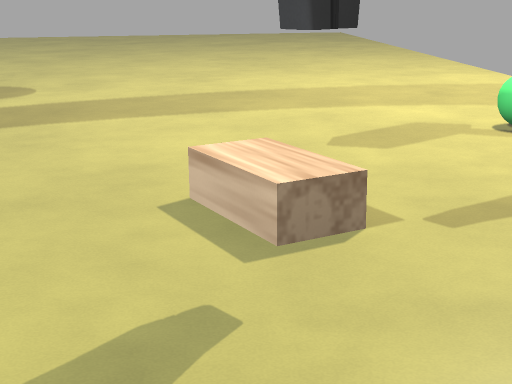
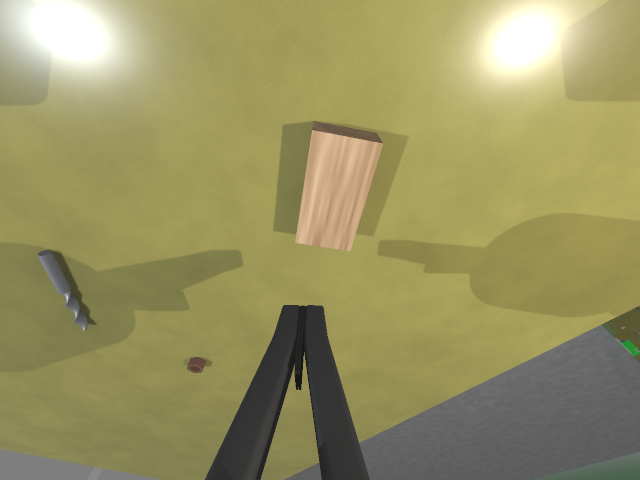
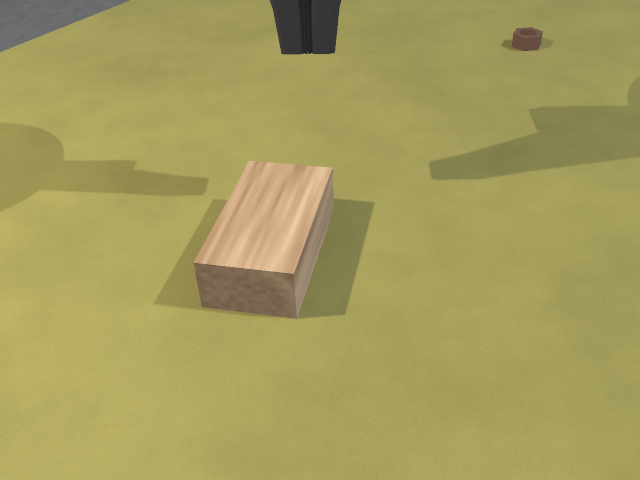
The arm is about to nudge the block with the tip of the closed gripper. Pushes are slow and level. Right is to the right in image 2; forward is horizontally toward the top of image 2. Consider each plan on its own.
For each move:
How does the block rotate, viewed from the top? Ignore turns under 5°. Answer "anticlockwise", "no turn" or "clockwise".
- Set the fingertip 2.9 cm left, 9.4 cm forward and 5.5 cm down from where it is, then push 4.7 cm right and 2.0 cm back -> clockwise
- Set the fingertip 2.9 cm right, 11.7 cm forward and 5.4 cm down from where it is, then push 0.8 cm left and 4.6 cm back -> no turn
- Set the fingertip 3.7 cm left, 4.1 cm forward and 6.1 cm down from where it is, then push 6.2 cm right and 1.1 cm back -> anticlockwise
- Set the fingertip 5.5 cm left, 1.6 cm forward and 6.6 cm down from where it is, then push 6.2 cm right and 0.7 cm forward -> anticlockwise
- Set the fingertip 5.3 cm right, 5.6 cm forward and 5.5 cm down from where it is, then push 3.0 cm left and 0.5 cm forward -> anticlockwise
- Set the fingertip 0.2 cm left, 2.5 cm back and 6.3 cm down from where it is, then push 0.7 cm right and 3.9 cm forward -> no turn
